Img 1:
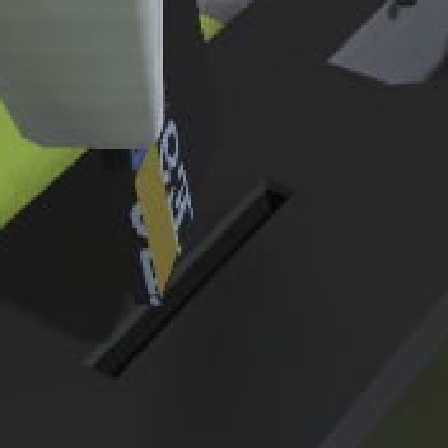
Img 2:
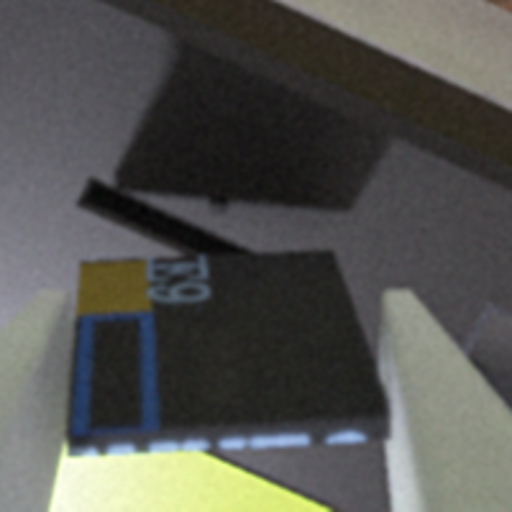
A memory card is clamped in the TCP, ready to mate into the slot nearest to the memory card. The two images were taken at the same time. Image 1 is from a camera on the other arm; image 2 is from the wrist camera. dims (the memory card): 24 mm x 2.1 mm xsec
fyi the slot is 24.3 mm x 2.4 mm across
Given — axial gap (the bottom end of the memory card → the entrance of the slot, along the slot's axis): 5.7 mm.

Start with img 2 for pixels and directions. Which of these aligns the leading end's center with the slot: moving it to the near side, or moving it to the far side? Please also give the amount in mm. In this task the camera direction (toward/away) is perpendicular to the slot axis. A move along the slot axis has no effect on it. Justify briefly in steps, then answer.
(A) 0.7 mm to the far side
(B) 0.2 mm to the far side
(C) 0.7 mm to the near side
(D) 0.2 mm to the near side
Img 2: leading end at (207, 265), slot at (199, 243)
Img 1: leading end at (181, 214), slot at (193, 273)
Let g be the gap along the axis, d the offset away from img 2's camera, and s the offset to the right in img 2
s ≈ 1.0 mm
In img 2 it looks 1.8 mm out along the axis: 0.43 g + 0.9 d - 0.01 s = 1.8
In img 1 it looks 5.0 mm out along the axis: 0.72 g - 0.3 d + 0.62 s = 5.0
Solving: g = 5.8 mm, d = -0.7 mm
Answer: A
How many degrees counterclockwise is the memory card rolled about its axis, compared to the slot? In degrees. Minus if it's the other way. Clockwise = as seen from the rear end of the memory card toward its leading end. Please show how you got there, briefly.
Across its leading end, its midline runs from (80, 271) to (333, 258)
Matched to the slot, that would run from (91, 216) to (320, 312)
So it's rolled about 26° counterclockwise
Answer: 26
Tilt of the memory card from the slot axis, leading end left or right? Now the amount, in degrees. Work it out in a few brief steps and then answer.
Leading end at (207, 265)
30 mm back along its center line: (229, 423)
If it were straight, that would be at (185, 447)
The difference has a component of 40.7 px right
At about 13.47 px/mm, that's 40.7 / 13.47 = 3.0 mm
Its rear end leans asin(3.0 / 30) = 6° that way, so its leading end points left
Answer: 6 degrees left
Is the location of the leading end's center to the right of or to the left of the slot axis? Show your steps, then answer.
Leading end at (207, 265), slot at (199, 243)
Gap along the axis ≈ 5.7 mm
Pushed straight in, it lands at (210, 239)
Its miss has a component of 10.4 px right
Scale that way ≈ 10.12 px/mm
Offset = 10.4 / 10.12 = 1.0 mm
Answer: right
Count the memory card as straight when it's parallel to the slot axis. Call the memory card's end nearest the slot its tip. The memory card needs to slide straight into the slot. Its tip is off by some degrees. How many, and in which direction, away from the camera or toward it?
4 degrees, away from the camera.
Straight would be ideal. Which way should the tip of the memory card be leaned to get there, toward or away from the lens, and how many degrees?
Toward the lens, 4°
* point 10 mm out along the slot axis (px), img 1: (178, 185)
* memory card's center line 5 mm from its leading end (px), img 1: (171, 165)
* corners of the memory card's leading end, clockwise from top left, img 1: (198, 133), (221, 133), (162, 306), (136, 307)
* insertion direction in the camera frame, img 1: [0.06, 0.82, 0.57]
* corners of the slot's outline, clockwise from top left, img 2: (92, 182), (315, 284), (304, 304), (82, 203)
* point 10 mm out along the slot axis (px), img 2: (193, 291)
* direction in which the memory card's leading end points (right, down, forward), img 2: [-0.07, -0.14, 0.99]
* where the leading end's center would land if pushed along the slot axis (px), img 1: (190, 263)
